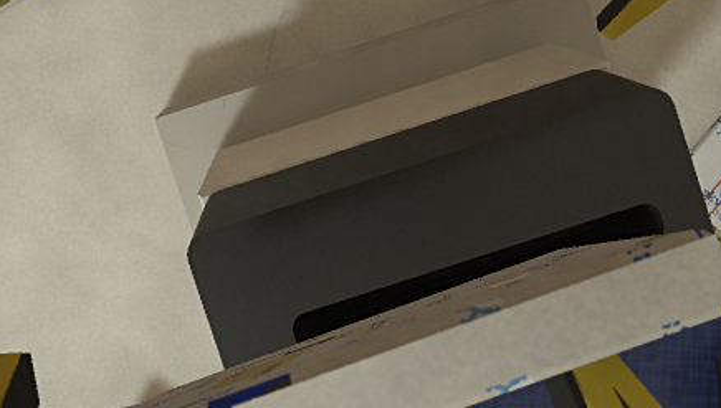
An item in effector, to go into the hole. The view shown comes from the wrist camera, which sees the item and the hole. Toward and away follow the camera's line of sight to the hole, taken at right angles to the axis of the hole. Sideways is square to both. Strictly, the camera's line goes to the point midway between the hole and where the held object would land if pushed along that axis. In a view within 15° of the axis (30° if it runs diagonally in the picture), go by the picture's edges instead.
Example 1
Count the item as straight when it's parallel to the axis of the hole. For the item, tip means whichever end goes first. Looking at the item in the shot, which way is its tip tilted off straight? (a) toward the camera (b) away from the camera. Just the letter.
b
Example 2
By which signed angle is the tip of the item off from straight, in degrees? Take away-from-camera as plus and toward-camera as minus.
+19°
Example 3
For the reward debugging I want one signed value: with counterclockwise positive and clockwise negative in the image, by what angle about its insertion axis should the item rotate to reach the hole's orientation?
-2°
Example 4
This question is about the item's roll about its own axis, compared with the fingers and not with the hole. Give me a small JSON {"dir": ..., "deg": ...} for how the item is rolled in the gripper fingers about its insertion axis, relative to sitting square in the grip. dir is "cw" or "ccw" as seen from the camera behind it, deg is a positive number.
{"dir": "ccw", "deg": 15}
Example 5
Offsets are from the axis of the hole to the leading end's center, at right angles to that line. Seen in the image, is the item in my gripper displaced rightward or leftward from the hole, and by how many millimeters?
Leftward, 23 mm
